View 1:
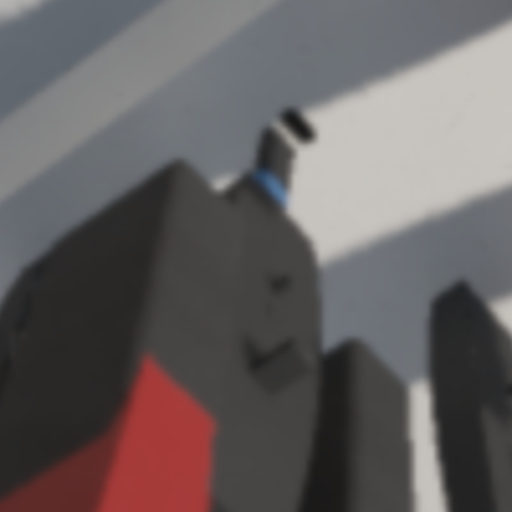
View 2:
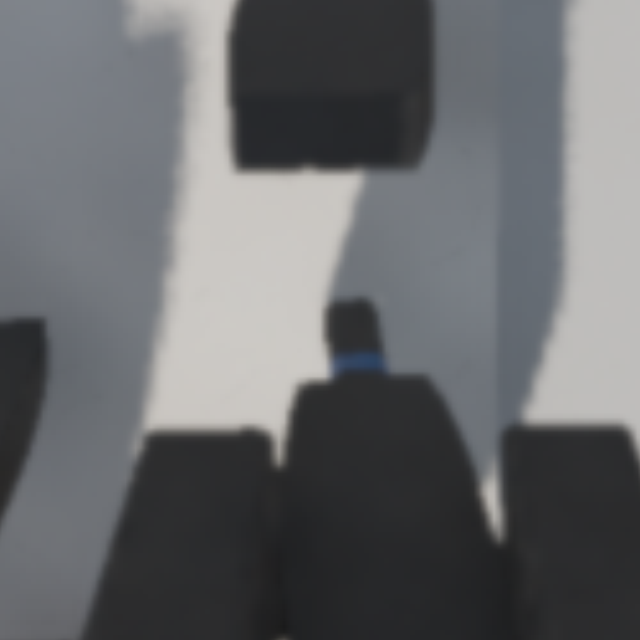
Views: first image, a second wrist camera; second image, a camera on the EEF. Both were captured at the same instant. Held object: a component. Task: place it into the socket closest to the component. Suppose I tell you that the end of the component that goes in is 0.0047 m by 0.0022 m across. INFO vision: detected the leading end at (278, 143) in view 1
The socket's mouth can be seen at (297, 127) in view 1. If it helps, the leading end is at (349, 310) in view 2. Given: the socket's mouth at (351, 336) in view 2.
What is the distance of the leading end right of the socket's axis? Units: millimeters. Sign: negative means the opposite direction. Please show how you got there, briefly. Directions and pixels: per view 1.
Leading end at (278, 143), socket at (297, 127)
Gap along the axis ≈ 0.3 mm
Pushed straight in, it lands at (278, 141)
Its miss has a component of 18.7 px left
Scale that way ≈ 9.57 px/mm
Offset = 18.7 / 9.57 = 2.0 mm
=> -2.0
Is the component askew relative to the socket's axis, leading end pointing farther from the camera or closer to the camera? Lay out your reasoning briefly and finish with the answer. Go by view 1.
If it were straight, the component would be seen about 32° from end-on
It's seen about 28° from end-on
Its back end leans 32 - 28 = 4° closer to the camera, so its leading end points farther from the camera
=> farther
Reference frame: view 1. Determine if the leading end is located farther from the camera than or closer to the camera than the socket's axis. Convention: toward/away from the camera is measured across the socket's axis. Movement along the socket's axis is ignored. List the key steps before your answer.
View 1: leading end at (278, 143), socket at (297, 127)
View 2: leading end at (349, 310), socket at (351, 336)
Let g be the gap along the axis, d the offset away from view 1's camera, and s the offset to the right in view 1
s ≈ -2.0 mm
In view 1 it looks 1.7 mm out along the axis: 0.52 g + 0.85 d + 0.01 s = 1.7
In view 2 it looks -2.2 mm out along the axis: 0.47 g - 0.55 d + 0.69 s = -2.2
Solving: g = 0.4 mm, d = 1.8 mm
=> farther
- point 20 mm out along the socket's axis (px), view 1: (293, 243)
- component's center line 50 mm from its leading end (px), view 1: (215, 489)
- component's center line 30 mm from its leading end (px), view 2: (381, 530)
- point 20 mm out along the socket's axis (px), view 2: (346, 473)
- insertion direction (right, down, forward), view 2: [0.01, -0.22, 0.98]
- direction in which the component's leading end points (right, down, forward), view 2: [-0.07, -0.22, 0.97]
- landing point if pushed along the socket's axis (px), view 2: (349, 308)
